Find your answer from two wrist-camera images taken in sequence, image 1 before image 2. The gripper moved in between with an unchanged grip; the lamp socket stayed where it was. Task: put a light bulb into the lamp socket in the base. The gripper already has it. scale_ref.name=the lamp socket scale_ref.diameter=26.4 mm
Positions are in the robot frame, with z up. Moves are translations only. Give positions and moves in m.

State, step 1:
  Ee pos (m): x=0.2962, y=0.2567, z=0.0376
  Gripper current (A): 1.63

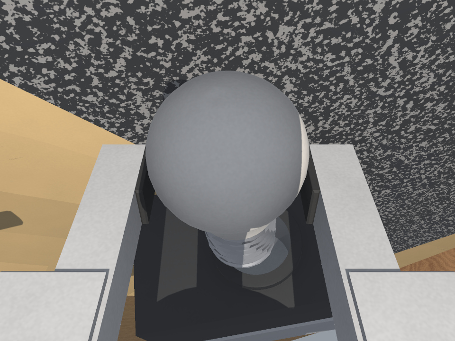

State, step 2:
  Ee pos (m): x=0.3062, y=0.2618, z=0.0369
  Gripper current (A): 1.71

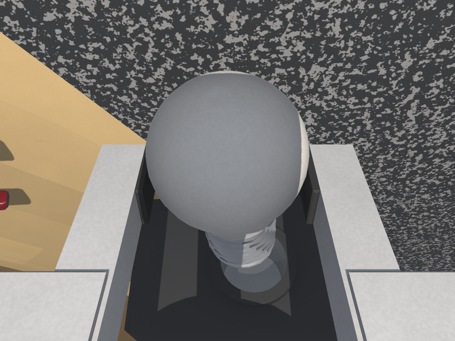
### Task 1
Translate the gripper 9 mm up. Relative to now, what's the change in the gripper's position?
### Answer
x=0.0000, y=0.0000, z=0.0090
